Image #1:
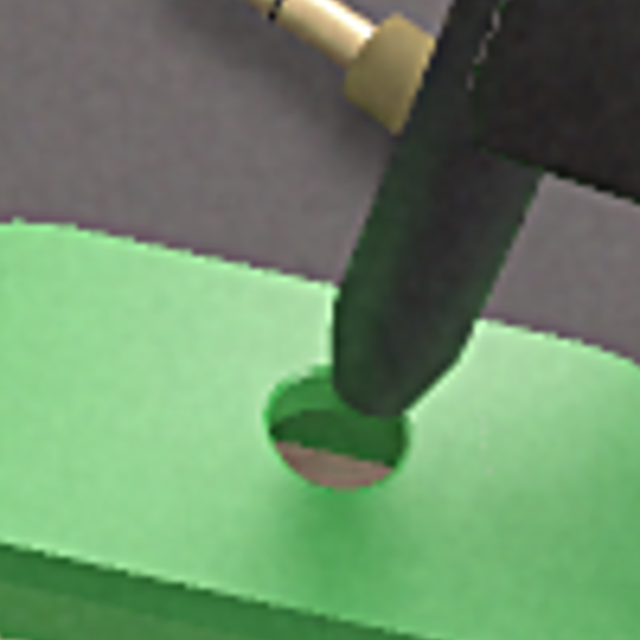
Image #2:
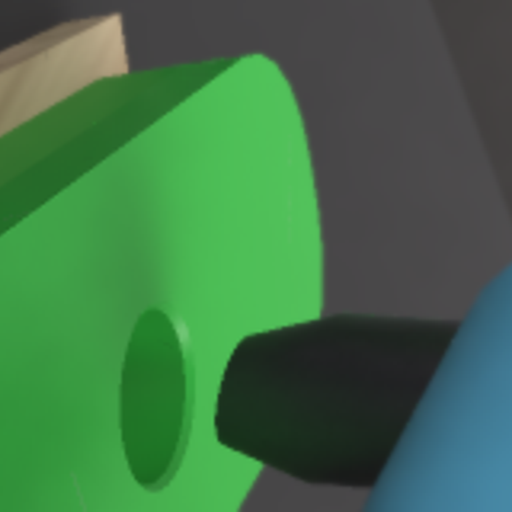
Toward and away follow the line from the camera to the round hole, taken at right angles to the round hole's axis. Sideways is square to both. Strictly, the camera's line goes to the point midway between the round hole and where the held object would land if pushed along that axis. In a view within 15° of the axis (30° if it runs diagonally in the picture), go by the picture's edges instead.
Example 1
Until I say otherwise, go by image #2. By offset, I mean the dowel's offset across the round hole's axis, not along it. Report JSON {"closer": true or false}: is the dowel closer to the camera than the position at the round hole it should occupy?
{"closer": true}

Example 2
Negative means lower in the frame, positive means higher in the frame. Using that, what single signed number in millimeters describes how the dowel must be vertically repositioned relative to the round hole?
+0.8 mm

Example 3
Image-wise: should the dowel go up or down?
Up

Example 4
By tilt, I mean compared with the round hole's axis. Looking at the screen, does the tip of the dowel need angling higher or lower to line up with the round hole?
Lower

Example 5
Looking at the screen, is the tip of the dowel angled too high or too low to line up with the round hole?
Too high
